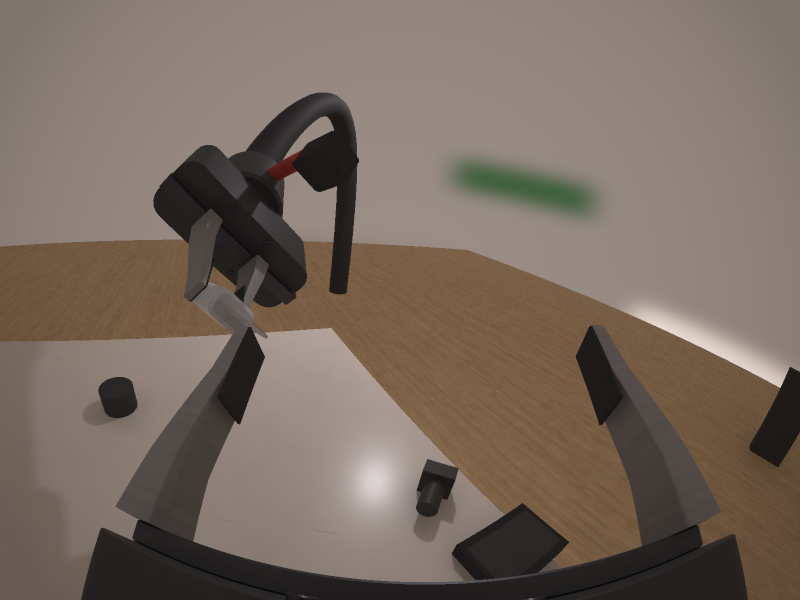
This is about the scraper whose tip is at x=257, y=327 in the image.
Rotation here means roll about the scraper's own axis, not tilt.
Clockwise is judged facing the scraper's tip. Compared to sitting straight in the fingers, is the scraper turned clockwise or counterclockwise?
clockwise

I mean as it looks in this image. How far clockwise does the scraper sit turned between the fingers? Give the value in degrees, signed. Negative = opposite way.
4.1
